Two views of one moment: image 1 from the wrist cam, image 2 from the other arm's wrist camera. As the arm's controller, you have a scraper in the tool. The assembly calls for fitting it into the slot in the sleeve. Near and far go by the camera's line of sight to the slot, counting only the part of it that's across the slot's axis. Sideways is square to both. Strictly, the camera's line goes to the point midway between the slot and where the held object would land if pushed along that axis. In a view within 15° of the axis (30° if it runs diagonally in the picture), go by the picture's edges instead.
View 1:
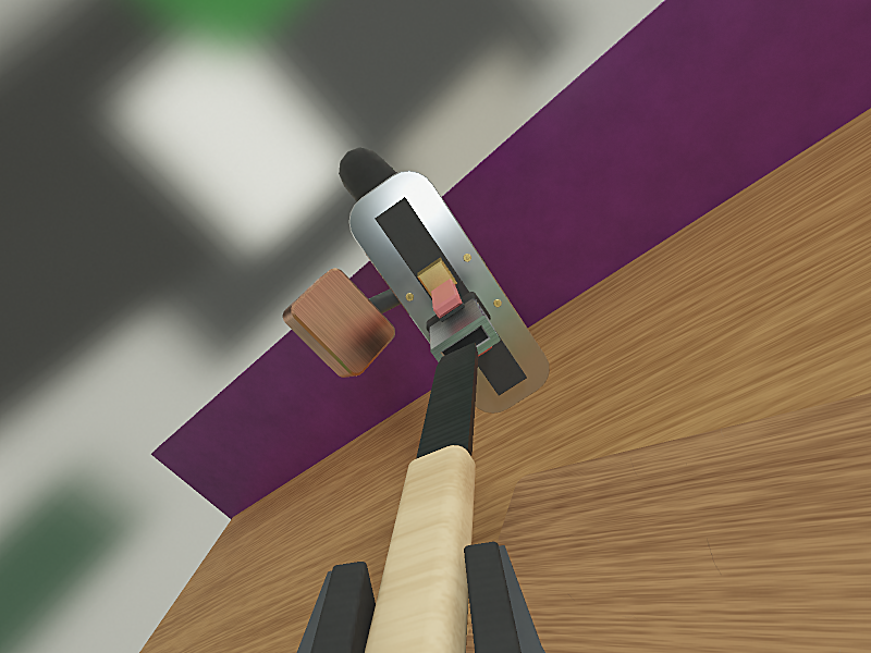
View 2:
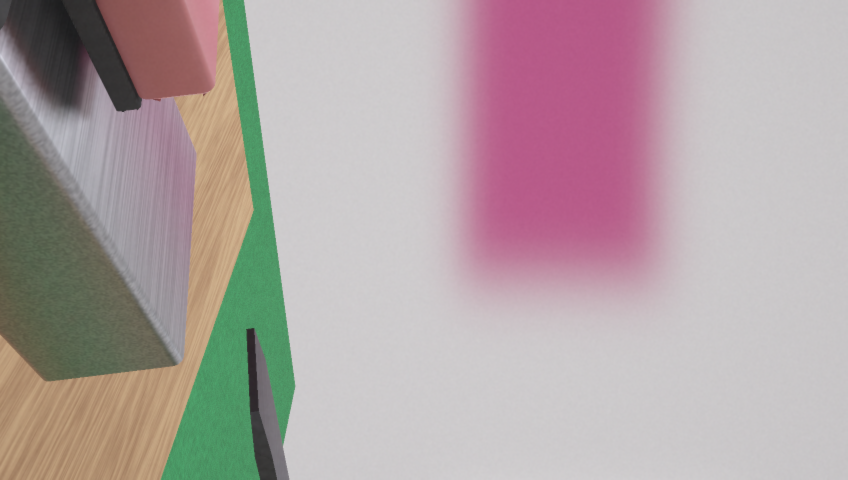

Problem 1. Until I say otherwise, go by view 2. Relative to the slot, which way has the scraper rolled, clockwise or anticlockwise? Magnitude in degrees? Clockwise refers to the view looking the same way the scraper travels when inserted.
5° clockwise
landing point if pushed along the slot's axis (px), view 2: (196, 252)
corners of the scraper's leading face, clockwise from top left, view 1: (441, 357), (474, 342), (475, 344), (443, 359)
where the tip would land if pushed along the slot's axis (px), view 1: (454, 332)
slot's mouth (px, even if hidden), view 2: (125, 254)
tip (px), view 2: (252, 368)

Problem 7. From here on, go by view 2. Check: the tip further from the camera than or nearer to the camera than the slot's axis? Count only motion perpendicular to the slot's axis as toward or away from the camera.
nearer

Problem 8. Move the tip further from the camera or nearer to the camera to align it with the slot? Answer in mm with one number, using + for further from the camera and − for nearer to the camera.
4.0
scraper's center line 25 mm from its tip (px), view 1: (453, 385)

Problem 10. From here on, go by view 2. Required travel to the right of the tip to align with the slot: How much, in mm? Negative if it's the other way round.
-6.4

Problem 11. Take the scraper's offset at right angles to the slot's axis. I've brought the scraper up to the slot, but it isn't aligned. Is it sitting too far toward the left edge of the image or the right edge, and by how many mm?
The right edge, 6.4 mm
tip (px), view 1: (458, 350)
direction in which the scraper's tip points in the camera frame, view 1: [0.11, -0.41, 0.90]
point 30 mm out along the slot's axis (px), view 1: (472, 368)

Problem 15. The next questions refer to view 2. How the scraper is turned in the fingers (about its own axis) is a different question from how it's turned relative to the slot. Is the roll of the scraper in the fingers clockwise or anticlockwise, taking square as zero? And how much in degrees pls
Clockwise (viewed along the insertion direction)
21° anticlockwise

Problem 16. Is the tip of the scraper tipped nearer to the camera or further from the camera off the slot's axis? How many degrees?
9° further

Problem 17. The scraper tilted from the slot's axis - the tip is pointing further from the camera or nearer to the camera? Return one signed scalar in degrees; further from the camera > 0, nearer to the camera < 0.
9
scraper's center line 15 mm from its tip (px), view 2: (267, 436)

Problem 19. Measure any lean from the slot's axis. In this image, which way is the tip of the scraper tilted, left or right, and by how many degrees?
Right, 9 degrees
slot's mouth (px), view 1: (465, 345)
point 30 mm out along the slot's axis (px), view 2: (201, 381)
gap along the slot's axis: 26.5 mm

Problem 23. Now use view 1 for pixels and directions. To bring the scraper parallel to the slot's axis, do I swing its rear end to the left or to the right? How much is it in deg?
10° right
